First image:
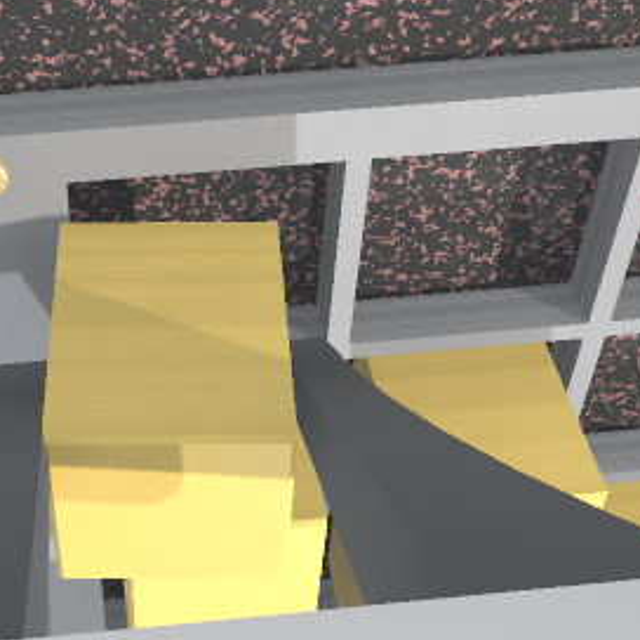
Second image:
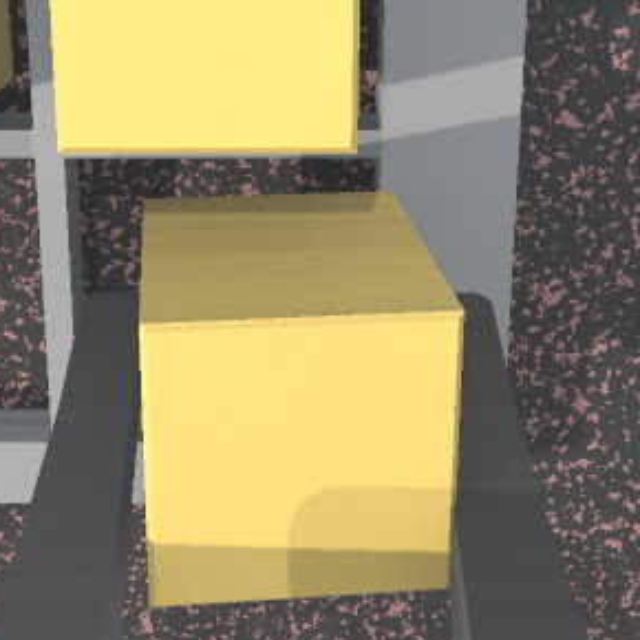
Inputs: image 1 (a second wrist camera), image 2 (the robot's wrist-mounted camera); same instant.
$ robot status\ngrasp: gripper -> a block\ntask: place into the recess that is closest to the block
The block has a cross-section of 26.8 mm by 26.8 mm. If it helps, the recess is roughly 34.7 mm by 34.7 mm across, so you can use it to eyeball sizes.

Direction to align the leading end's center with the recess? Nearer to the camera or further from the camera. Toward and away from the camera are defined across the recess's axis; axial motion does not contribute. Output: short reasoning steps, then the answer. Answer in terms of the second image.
The second image: leading end at [269, 307], recess at [224, 305]
The first image: leading end at [169, 294], recess at [206, 270]
Let g be the gap along the axis, d the offset away from the second image's camera, and s the offset to the right in the second image
s ≈ 5.0 mm
In the second image it looks -0.3 mm out along the axis: 0.39 g + 0.92 d - 0.04 s = -0.3
In the first image it looks 2.2 mm out along the axis: 0.72 g - 0.67 d - 0.15 s = 2.2
Solving: g = 2.9 mm, d = -1.3 mm
Answer: Further

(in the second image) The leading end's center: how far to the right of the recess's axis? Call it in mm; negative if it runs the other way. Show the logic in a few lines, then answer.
Leading end at [269, 307], recess at [224, 305]
Gap along the axis ≈ 2.8 mm
Pushed straight in, it lands at [269, 297]
Its miss has a component of 44.2 px to the right
Scale that way ≈ 8.81 px/mm
Offset = 44.2 / 8.81 = 5.0 mm
Answer: 5.0

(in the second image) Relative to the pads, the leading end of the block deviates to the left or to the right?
Left

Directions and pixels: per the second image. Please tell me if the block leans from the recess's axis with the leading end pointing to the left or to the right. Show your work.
Leading end at [269, 307]
30 mm back along its center line: [299, 444]
If it were straight, that would be at [264, 443]
The difference has a component of 35.2 px to the right
At about 11.46 px/mm, that's 35.2 / 11.46 = 3.1 mm
Its tail end leans asin(3.1 / 30) = 6° that way, so its leading end points to the left
Answer: Left
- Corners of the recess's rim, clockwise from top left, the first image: [66, 183], [346, 160], [326, 346], [82, 367]
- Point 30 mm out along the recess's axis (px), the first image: [238, 458]
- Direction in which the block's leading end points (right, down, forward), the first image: [0.01, -0.67, 0.75]
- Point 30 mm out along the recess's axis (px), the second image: [207, 436]
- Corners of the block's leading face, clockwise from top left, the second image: [149, 202], [385, 194], [380, 406], [156, 417]
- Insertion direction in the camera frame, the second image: [0.00, -0.27, 0.96]
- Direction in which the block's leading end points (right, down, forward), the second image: [-0.10, -0.28, 0.96]
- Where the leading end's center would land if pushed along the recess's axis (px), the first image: [167, 278]

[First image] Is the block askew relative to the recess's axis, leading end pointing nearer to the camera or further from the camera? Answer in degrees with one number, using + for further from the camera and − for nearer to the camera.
1
